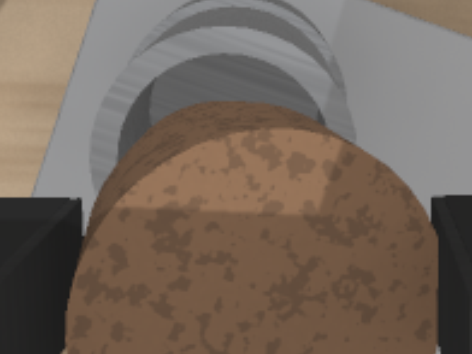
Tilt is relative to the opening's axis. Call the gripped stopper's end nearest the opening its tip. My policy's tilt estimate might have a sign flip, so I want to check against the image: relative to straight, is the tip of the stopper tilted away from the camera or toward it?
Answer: The tip is tilted away from the camera.
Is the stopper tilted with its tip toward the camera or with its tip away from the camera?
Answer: It's tilted 2° with its tip away from the camera.
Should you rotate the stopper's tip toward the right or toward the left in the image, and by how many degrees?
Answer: Toward the right, 10°
